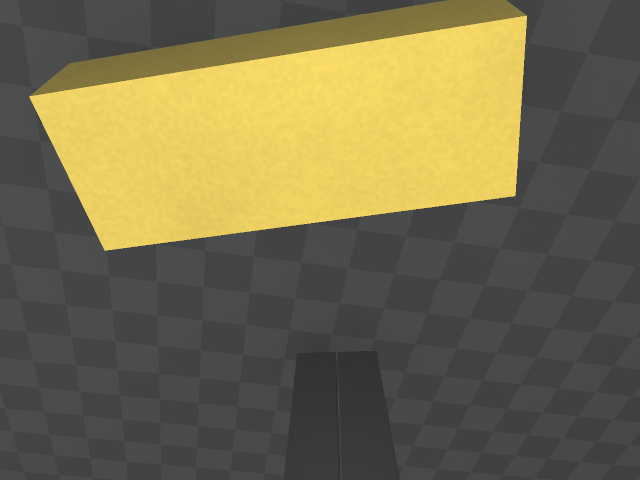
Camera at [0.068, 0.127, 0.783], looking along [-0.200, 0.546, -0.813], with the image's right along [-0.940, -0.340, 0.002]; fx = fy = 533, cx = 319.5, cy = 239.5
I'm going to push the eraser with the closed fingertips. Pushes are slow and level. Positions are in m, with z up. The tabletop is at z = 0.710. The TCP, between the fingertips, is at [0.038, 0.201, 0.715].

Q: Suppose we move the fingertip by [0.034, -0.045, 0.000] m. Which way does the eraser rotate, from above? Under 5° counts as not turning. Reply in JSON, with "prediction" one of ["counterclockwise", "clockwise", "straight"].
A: {"prediction": "clockwise"}
